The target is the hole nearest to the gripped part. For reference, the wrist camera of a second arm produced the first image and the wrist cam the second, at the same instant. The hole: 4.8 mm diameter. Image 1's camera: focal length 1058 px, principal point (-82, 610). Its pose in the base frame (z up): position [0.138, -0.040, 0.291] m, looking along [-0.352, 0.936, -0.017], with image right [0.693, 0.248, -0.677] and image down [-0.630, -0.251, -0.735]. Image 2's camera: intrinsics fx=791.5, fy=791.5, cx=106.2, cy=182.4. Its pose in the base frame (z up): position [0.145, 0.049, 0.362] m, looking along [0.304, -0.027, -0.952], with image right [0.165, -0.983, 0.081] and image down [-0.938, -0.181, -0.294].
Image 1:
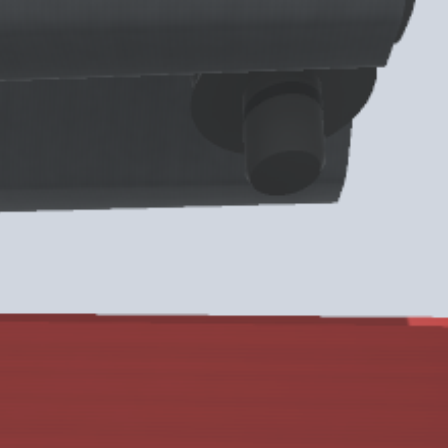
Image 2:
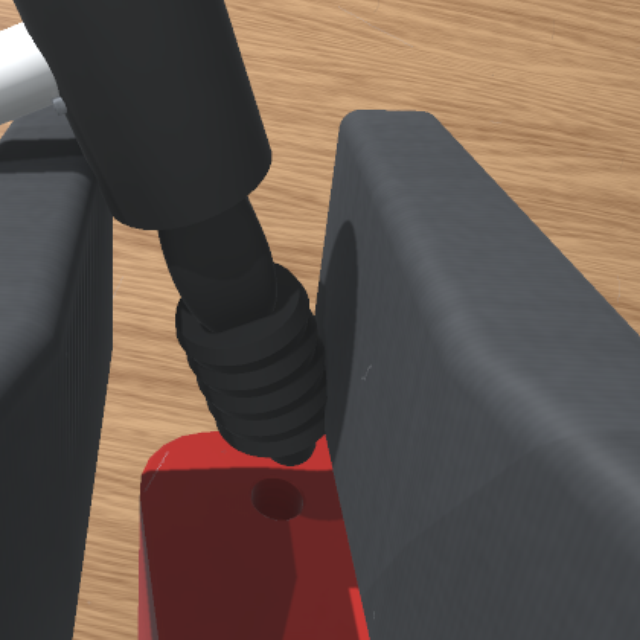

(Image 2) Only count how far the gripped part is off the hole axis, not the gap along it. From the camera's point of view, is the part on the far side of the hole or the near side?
The near side

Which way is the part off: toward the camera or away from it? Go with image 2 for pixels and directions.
Toward the camera, 3.2 mm.

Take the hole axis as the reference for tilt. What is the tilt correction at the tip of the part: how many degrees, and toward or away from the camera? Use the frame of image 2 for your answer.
9° toward the camera

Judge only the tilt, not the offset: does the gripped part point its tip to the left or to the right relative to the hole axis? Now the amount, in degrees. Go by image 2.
19 deg right

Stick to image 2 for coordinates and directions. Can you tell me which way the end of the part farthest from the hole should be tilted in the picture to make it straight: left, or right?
Right

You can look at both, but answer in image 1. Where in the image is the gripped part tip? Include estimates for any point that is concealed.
(285, 173)

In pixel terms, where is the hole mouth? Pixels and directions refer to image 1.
(336, 353)

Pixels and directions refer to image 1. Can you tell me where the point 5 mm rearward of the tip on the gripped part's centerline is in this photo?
(281, 100)

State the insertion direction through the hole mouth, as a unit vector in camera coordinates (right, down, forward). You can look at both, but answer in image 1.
[-0.03, 1.00, 0.08]

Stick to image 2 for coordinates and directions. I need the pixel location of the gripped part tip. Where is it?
(292, 446)

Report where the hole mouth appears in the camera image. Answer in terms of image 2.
(277, 497)

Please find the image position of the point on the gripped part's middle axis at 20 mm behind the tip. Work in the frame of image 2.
(223, 268)

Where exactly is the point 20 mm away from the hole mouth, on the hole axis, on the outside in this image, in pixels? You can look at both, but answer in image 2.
(299, 327)

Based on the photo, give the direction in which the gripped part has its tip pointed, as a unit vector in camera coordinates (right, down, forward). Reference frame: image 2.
[0.36, 0.80, 0.48]

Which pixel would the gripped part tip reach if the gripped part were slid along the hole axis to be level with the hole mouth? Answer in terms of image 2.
(280, 527)

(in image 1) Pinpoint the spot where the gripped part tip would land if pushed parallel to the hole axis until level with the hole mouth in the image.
(274, 354)

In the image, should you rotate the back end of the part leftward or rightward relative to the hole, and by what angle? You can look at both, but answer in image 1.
Rightward, 6°

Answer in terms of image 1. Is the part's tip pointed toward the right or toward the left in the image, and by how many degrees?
Toward the right, 6°
